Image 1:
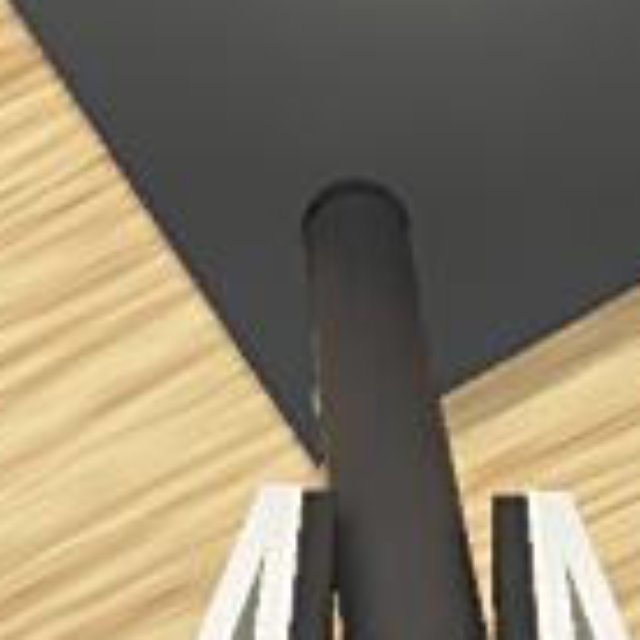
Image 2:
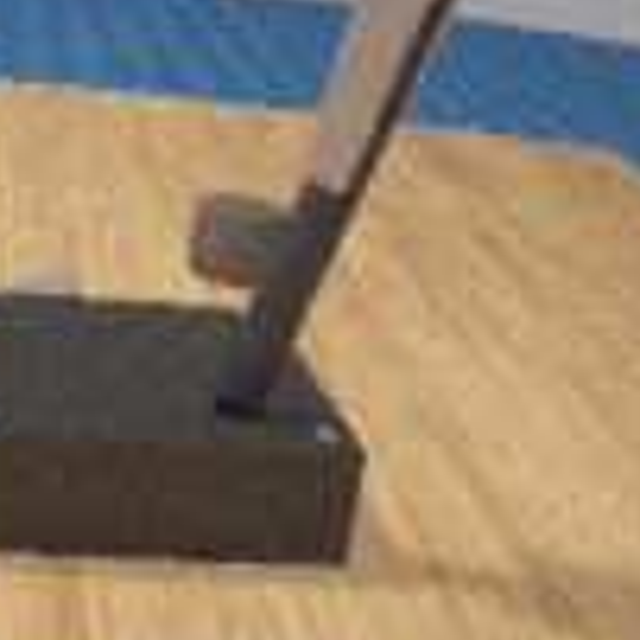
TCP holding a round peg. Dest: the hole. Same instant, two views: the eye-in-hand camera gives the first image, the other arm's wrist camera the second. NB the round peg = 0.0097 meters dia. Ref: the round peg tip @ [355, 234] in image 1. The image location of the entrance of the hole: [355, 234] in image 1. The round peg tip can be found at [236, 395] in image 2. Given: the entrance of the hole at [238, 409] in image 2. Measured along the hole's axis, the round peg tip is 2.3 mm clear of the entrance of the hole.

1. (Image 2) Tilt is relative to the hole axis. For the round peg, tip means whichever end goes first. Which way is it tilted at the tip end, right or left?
left
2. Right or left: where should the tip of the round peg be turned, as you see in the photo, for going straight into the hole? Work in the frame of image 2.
right
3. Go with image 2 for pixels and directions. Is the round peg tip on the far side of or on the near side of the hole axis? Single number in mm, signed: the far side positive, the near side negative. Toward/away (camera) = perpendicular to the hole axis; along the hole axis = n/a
0.2
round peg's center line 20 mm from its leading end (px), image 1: [373, 361]
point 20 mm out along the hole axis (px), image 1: [347, 304]
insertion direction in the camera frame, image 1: [0.07, -0.17, 0.98]
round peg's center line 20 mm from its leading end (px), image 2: [286, 289]
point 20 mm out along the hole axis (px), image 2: [255, 295]
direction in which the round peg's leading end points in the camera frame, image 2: [-0.37, 0.85, 0.37]
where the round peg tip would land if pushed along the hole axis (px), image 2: [234, 408]
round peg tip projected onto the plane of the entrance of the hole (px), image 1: [356, 227]
